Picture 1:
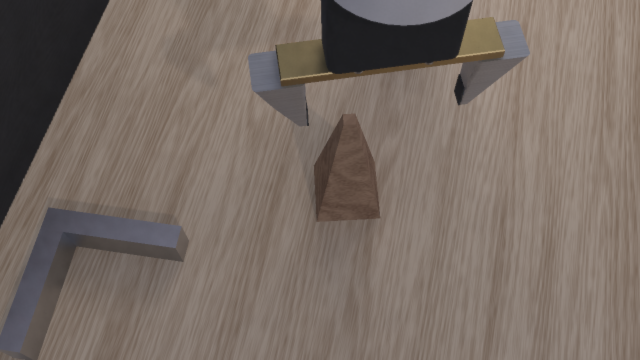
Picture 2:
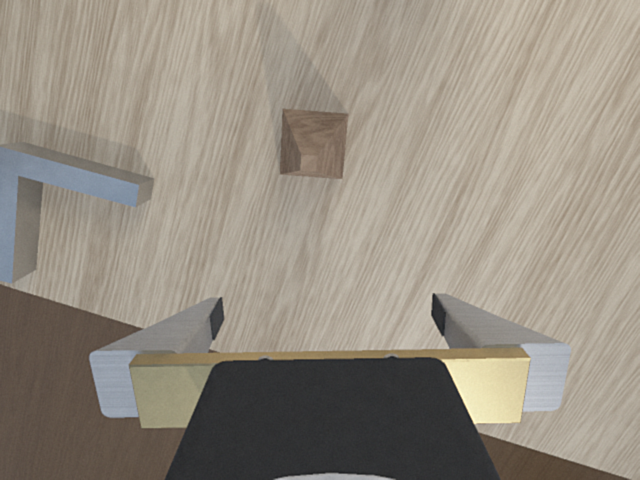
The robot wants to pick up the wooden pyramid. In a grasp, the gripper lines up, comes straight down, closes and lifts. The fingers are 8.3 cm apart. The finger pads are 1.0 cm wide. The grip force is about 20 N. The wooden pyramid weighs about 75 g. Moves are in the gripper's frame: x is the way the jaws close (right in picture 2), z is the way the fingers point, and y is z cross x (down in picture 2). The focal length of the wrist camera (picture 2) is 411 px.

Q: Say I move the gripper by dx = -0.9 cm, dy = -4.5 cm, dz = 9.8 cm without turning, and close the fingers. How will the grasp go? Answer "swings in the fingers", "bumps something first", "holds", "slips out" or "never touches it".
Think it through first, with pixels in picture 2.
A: Open fingertips: (238, 163) and (378, 160)
Their height above the table: 9.7 cm
Way in: clear.
The fingers overlap it by 1.7 cm from their tips.
Width at the pads: 1.5 cm
Once gripped, the pads press on it about 10° from head-on.
Weight: about 75 g
Center of mass: (312, 148), 0.2 cm horizontally from the middle of where it's gripped
The pads can hold that.
Answer: holds

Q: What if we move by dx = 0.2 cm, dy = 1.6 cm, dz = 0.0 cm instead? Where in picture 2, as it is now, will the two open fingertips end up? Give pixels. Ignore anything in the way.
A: (232, 342) and (434, 339)

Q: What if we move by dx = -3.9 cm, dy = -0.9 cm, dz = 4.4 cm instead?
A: (164, 252) and (331, 249)
